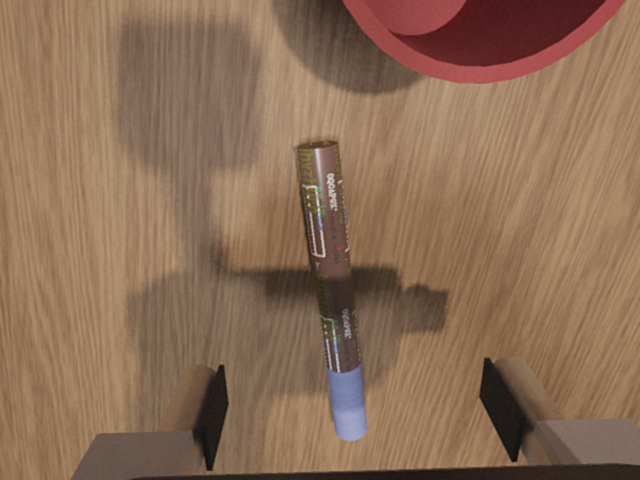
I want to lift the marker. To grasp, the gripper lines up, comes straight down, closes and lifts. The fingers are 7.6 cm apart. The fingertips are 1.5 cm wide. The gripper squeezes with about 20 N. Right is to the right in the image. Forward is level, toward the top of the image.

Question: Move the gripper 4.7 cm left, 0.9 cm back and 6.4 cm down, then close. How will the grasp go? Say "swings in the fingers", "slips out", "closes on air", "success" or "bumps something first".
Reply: bumps something first

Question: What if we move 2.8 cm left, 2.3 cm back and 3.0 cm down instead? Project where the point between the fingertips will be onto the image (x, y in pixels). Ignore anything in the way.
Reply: (271, 377)

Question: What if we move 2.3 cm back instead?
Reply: (352, 438)
